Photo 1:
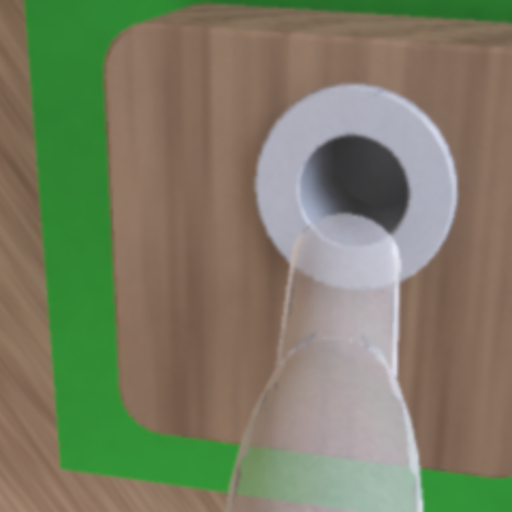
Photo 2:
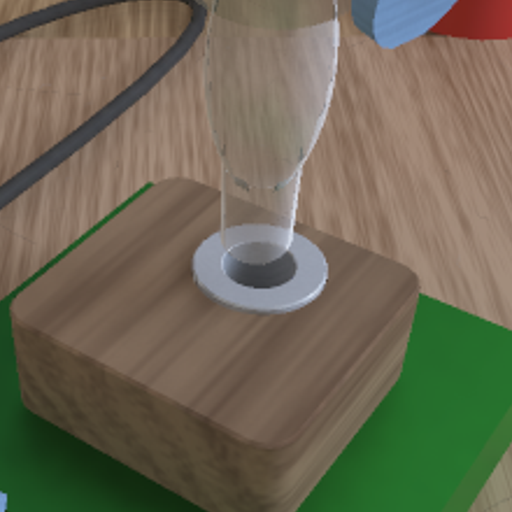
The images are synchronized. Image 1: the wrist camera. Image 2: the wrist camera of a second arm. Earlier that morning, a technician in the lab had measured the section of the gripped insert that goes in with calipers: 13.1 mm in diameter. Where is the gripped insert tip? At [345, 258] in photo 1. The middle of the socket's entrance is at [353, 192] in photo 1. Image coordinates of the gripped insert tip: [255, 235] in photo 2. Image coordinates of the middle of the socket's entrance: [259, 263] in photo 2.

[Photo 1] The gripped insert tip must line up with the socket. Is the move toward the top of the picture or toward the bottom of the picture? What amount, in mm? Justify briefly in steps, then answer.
Tip at [345, 258], socket at [353, 192]
Gap along the axis ≈ 10.9 mm
Pushed straight in, it lands at [363, 234]
Its miss has a component of 40.9 px toward the bottom of the picture
Scale that way ≈ 7.73 px/mm
Offset = 40.9 / 7.73 = 5.3 mm
Final answer: up, 5.3 mm
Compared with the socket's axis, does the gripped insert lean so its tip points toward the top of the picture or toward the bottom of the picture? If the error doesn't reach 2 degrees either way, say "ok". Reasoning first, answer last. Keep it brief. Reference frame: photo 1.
Tip at [345, 258]
30 mm back along its center line: [331, 425]
If it were straight, that would be at [283, 345]
The difference has a component of 82.7 px toward the bottom of the picture
At about 9.07 px/mm, that's 82.7 / 9.07 = 9.1 mm
Its rear end leans asin(9.1 / 30) = 18° that way, so its tip points toward the top of the picture
Final answer: up
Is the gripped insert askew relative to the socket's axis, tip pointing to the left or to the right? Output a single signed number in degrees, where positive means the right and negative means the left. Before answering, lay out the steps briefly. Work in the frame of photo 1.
Tip at [345, 258]
30 mm back along its center line: [331, 425]
If it were straight, that would be at [283, 345]
The difference has a component of 43.4 px to the right
At about 9.57 px/mm, that's 43.4 / 9.57 = 4.5 mm
Its rear end leans asin(4.5 / 30) = 9° that way, so its tip points to the left
Final answer: -9
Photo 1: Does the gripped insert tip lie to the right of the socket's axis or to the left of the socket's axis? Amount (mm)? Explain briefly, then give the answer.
Tip at [345, 258], socket at [353, 192]
Gap along the axis ≈ 10.9 mm
Pushed straight in, it lands at [363, 234]
Its miss has a component of 10.7 px to the right
Scale that way ≈ 7.66 px/mm
Offset = 10.7 / 7.66 = 1.4 mm
Final answer: right, 1.4 mm
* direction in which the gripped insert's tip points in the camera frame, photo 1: [0.06, -0.71, 0.70]
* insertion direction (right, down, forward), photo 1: [0.22, -0.45, 0.86]
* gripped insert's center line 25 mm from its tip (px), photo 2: [262, 150]
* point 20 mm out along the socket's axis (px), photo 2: [267, 177]
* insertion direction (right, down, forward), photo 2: [0.02, 0.71, 0.70]
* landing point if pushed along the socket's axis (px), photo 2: [252, 281]
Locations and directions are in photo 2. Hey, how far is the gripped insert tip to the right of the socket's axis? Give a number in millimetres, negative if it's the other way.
-1.1
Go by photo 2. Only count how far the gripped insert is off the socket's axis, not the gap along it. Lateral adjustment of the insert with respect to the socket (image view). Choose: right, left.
Right
